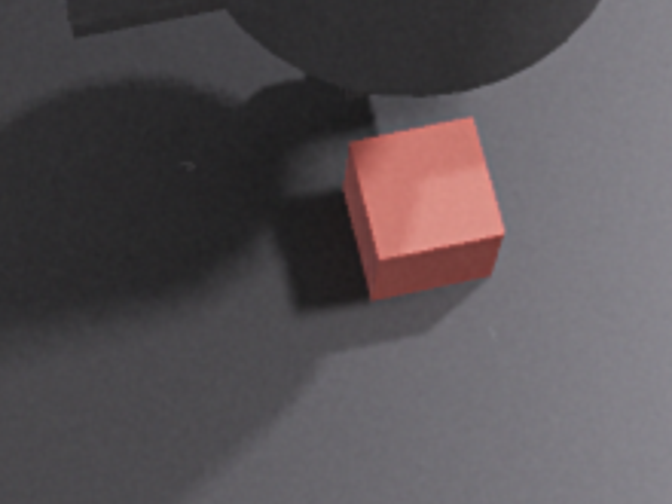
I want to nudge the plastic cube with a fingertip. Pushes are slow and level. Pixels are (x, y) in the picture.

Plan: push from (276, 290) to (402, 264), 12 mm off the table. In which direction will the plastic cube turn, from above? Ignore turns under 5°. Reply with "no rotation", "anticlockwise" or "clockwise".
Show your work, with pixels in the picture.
In the picture, it goes mostly right.
The center of mass is at (421, 210).
The push's line passes below the center of mass.
Pushing right, below the center of mass, turns it counterclockwise.
Answer: anticlockwise
